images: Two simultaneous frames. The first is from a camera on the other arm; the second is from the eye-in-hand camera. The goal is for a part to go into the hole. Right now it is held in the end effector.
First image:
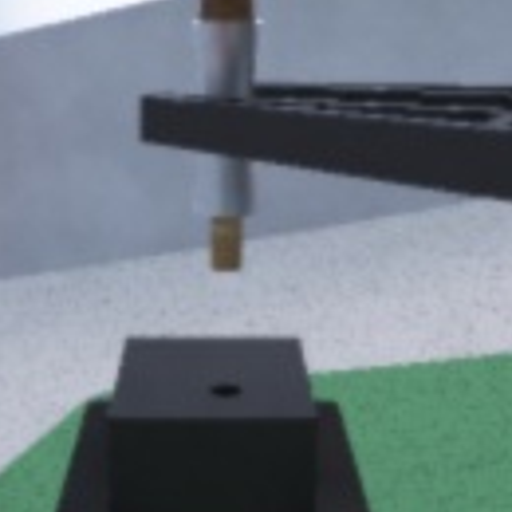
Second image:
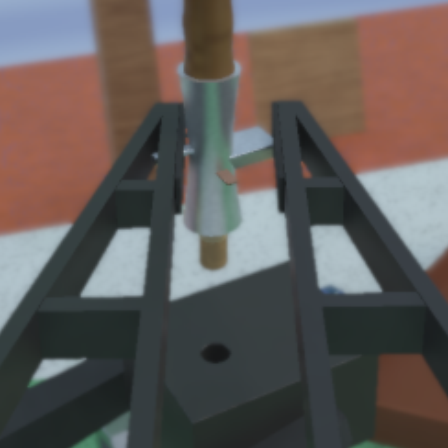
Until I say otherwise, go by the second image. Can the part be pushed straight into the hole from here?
Yes. It's lined up and straight, so slide it straight in.
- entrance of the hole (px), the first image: [226, 390]
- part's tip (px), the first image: [226, 268]
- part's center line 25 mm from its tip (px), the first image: [227, 43]
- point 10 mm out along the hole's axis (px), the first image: [226, 307]
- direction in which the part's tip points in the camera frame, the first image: [0.00, 0.99, 0.13]
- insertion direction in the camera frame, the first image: [0.00, 0.99, 0.13]
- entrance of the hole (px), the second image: [215, 352]
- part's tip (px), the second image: [213, 262]
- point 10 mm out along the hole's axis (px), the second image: [214, 291]
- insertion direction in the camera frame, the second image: [0.01, 0.91, 0.42]
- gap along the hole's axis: 1.5 cm
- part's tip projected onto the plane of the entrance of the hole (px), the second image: [215, 352]
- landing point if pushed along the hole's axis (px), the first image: [226, 390]
